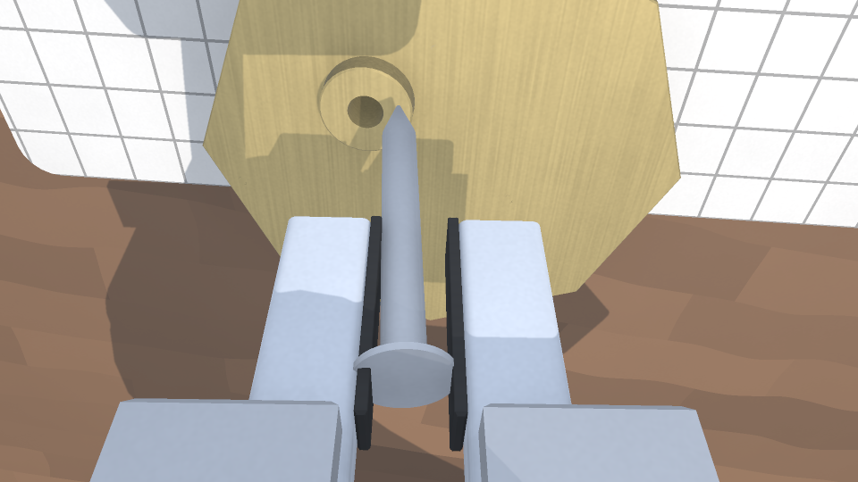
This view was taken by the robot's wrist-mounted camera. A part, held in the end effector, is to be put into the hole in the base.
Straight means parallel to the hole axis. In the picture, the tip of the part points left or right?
left
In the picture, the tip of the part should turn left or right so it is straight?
right
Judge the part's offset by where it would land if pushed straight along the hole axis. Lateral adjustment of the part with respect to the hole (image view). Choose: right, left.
Left
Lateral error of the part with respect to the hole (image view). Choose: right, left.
Right
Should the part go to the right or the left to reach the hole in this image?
The left
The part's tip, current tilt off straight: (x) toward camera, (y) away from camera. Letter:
x
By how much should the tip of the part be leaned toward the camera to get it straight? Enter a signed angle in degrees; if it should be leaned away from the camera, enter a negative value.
-2°
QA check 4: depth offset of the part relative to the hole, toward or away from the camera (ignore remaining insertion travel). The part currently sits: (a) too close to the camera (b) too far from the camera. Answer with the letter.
a
